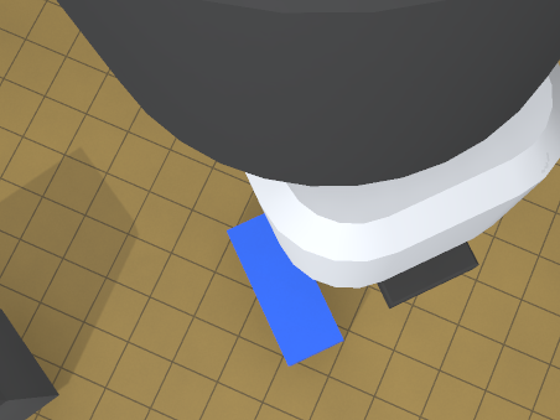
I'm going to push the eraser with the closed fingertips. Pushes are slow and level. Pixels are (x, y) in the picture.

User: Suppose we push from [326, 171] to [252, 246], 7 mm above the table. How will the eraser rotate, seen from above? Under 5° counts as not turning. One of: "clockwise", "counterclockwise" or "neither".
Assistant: counterclockwise
